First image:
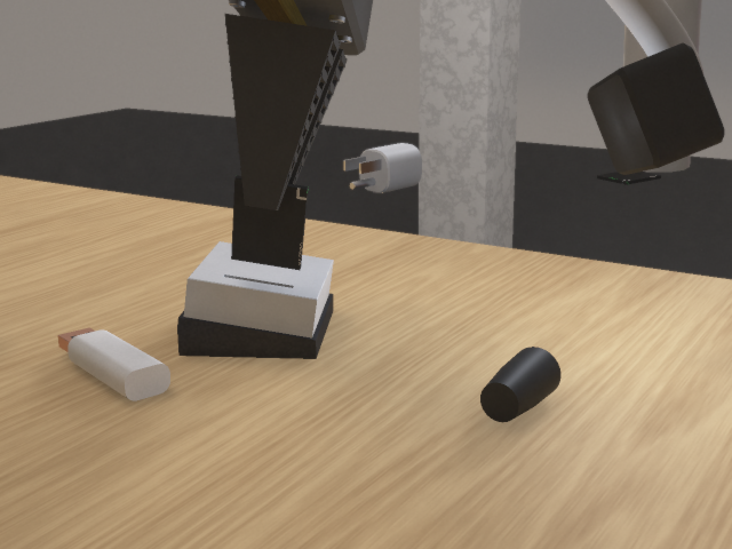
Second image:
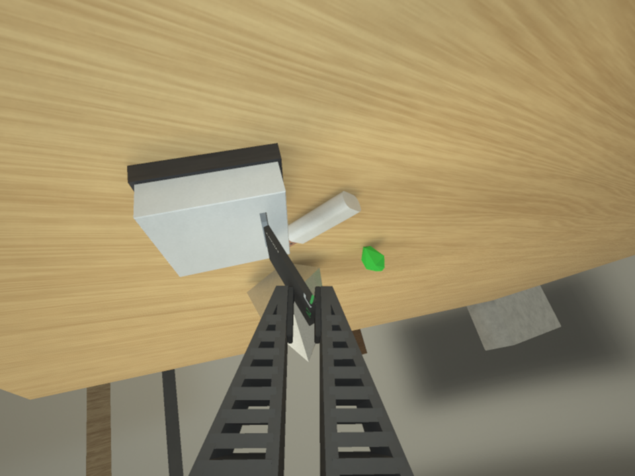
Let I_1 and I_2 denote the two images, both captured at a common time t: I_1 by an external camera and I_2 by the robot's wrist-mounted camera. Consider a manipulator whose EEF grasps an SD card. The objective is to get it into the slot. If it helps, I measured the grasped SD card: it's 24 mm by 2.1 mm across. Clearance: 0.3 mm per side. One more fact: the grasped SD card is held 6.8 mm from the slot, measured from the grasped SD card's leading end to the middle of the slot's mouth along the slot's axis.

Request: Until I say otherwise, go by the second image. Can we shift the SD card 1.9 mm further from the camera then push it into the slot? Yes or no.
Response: No. Tilt the SD card's back end 17 deg to the left, pivoting on its leading end. Then make that move, and guide it straight in.

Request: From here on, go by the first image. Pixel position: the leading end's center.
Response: [266, 263]

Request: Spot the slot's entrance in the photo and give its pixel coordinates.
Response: [258, 281]

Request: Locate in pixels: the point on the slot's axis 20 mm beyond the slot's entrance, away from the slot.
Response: [265, 225]

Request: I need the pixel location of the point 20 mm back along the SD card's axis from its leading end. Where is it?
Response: [269, 213]

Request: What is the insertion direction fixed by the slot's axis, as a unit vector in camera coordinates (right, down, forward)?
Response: [-0.14, 0.94, 0.30]

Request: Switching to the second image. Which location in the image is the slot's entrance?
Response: [266, 231]

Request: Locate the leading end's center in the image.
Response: [268, 243]

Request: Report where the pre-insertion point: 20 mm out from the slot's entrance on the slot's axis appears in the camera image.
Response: [276, 276]

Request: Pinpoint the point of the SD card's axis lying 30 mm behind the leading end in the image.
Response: [309, 309]

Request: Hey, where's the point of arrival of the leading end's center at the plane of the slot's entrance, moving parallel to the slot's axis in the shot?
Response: [265, 228]

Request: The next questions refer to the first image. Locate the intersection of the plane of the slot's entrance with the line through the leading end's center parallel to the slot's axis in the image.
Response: [263, 282]
